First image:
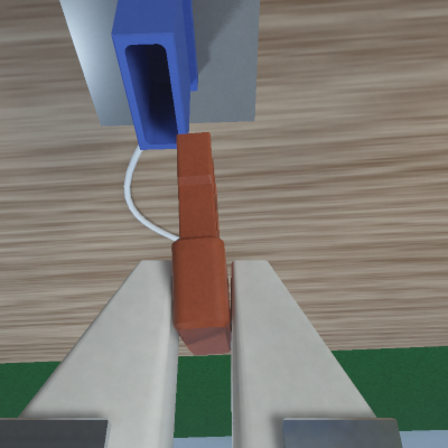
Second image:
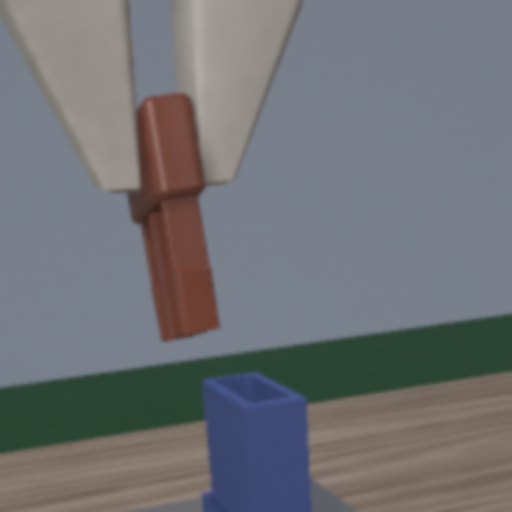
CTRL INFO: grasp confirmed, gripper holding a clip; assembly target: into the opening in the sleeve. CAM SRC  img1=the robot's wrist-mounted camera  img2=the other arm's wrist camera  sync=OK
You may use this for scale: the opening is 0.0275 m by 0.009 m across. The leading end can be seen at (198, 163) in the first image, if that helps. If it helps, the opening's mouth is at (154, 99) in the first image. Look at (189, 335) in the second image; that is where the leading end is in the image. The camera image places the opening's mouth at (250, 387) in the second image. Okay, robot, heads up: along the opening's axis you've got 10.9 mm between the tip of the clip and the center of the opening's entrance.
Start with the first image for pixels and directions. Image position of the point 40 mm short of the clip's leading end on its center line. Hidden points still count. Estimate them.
(206, 321)
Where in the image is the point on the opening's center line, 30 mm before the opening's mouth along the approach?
(145, 195)
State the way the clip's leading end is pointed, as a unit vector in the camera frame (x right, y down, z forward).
[-0.06, -0.94, 0.33]
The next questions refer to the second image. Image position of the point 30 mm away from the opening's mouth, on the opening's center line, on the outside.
(240, 239)
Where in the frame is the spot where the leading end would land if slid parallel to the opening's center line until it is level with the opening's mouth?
(193, 385)
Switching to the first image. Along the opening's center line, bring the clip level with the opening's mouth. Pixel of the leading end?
(198, 133)
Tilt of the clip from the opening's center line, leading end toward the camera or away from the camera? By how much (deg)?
Toward, 10.6 degrees
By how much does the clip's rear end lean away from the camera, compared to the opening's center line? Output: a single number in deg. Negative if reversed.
10.6
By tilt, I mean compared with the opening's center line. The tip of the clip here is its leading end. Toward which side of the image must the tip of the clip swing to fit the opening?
Right
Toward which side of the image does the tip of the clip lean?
Left
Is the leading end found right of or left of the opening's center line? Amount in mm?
Right, 11.4 mm
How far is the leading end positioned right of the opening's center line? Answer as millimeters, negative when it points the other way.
11.4
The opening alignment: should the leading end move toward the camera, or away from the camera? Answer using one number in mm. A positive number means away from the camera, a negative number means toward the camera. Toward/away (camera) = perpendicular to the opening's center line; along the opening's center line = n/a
-8.7
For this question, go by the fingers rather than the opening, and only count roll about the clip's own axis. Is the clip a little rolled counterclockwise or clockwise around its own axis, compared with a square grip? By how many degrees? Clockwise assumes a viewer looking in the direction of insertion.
Counterclockwise, 2.6 degrees
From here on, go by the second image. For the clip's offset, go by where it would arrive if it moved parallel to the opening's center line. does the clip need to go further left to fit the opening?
no
